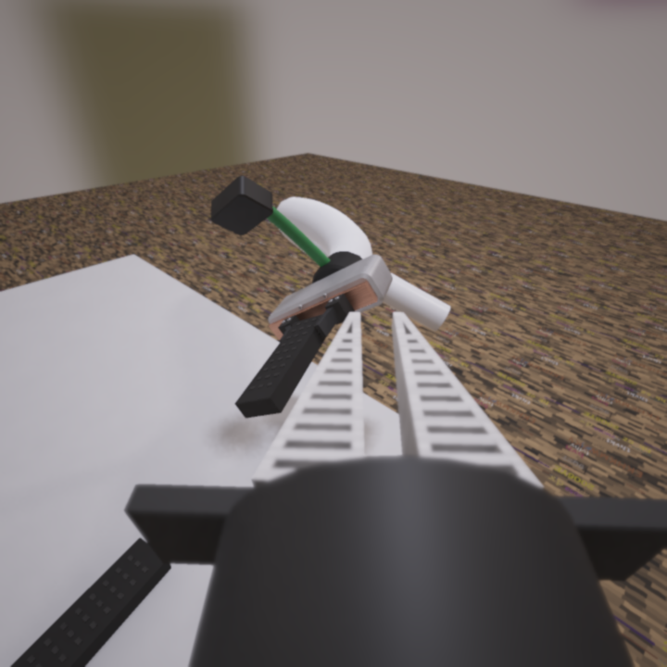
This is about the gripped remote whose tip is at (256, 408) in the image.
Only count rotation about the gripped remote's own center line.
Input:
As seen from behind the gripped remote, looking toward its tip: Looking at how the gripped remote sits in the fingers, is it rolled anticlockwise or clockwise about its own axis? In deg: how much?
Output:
Anticlockwise, 6°

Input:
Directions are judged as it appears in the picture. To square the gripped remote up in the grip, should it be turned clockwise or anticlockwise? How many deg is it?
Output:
Anticlockwise, 6°
